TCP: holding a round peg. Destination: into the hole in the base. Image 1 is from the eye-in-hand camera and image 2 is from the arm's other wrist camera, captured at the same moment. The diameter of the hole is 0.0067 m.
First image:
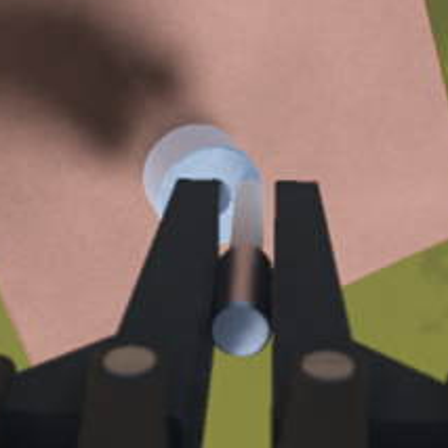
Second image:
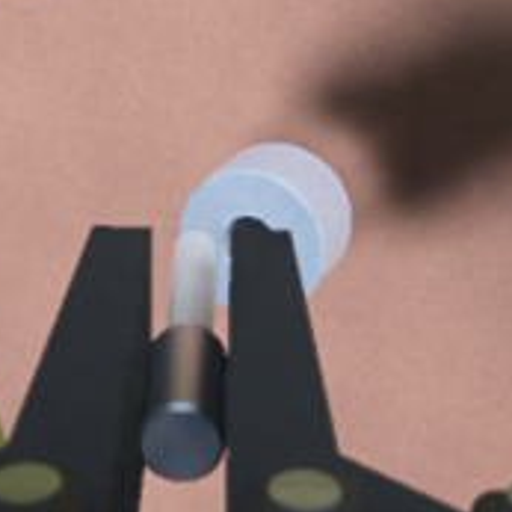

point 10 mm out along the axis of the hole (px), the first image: (230, 222)
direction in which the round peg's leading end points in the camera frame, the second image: [0.03, -0.27, 0.96]
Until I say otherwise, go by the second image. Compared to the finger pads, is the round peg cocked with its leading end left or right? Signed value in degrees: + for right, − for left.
0
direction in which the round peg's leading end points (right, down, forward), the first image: [0.03, -0.27, 0.96]
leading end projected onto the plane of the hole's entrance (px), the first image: (246, 189)
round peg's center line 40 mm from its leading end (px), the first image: (241, 314)
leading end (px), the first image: (250, 193)
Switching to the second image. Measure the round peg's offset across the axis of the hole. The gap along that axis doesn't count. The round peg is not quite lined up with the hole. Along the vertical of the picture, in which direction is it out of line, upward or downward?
Downward
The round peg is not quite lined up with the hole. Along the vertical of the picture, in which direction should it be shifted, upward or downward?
Upward
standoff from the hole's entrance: 1.9 mm
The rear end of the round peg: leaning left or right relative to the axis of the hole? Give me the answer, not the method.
right
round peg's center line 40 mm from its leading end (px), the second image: (182, 422)
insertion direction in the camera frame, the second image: [0.37, -0.24, 0.90]
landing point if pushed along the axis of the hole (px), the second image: (201, 244)
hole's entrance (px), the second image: (249, 244)
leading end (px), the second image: (195, 250)
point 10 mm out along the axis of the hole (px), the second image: (219, 275)
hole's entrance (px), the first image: (212, 198)
